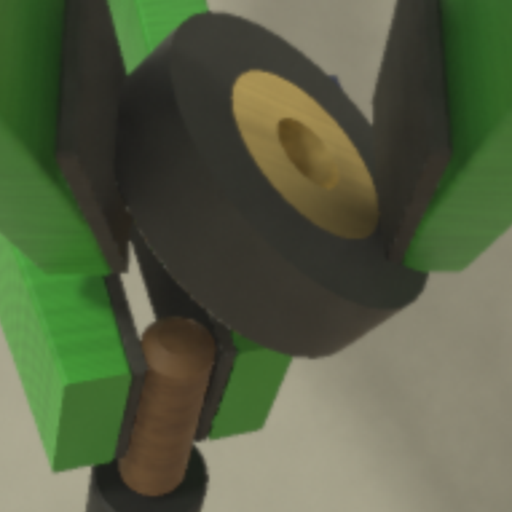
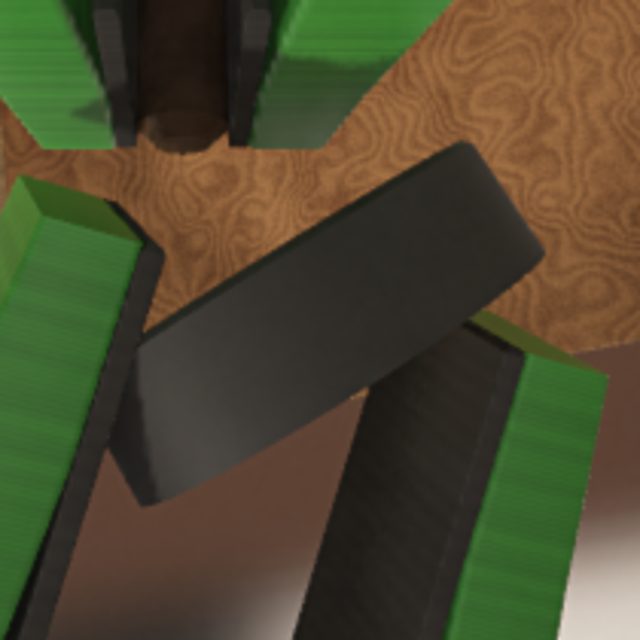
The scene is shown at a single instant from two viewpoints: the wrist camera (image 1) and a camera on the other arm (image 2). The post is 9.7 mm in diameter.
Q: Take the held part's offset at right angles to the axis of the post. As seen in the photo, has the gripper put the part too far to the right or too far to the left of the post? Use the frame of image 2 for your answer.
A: It has put it too far to the right.

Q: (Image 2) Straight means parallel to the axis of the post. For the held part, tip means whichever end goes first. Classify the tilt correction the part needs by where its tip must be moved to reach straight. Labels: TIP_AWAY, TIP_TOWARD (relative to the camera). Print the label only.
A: TIP_AWAY

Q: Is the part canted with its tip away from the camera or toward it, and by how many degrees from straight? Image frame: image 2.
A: Tip toward the camera, 11.0°

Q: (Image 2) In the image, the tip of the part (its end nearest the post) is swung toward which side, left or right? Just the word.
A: left

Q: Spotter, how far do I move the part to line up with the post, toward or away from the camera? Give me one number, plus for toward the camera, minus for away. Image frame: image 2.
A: -7.4 mm

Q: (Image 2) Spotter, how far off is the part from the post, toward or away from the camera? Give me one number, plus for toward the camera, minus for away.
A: +7.4 mm
